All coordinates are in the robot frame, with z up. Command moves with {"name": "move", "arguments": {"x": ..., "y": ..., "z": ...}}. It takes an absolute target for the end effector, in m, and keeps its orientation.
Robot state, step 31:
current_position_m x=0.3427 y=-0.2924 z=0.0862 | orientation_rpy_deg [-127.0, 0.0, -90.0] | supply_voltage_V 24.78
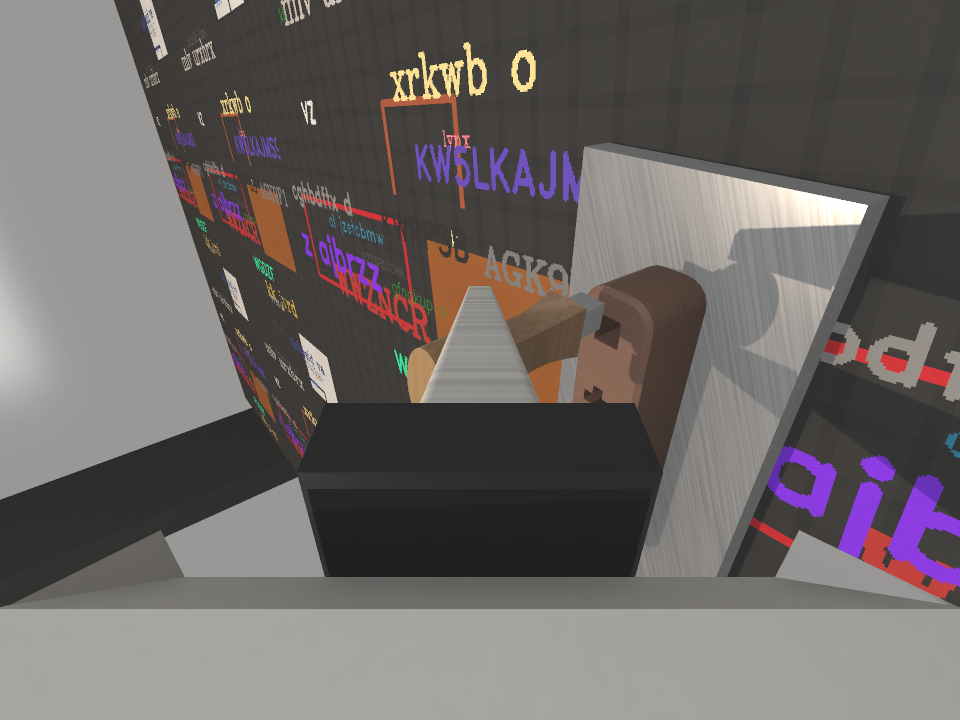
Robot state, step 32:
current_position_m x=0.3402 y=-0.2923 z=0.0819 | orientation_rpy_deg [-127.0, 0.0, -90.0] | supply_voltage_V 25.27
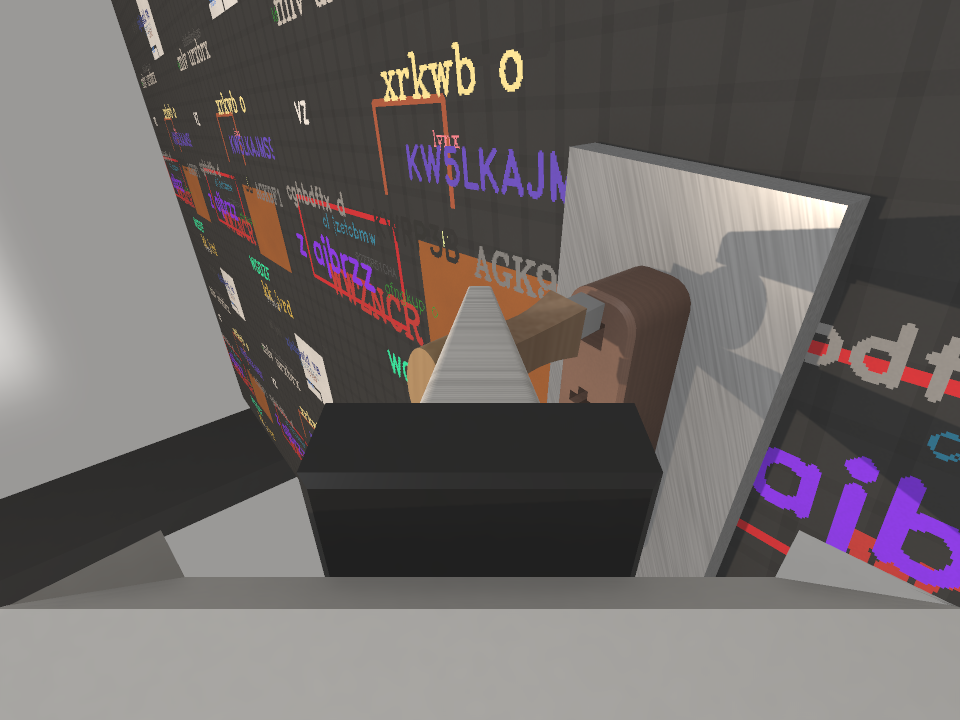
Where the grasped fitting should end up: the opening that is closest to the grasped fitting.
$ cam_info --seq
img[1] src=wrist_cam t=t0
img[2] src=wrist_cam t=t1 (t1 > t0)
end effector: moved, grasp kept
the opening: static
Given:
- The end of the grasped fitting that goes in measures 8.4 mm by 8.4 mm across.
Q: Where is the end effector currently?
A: x=0.3402 y=-0.2923 z=0.0819
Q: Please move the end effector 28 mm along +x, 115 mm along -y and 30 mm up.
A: {"name": "move", "arguments": {"x": 0.3682, "y": -0.4073, "z": 0.1119}}
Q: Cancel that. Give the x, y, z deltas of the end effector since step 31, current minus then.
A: x=-0.0025 y=0.0001 z=-0.0043
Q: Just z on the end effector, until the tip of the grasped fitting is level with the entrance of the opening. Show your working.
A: Now at x=0.3402 y=-0.2923 z=0.0819
Move by x=0.0000 y=0.0000 z=-0.0014
x: 0.3402 + 0.0000 = 0.3402
y: -0.2923 + 0.0000 = -0.2923
z: 0.0819 - 0.0014 = 0.0805
Answer: {"name": "move", "arguments": {"x": 0.3402, "y": -0.2923, "z": 0.0805}}
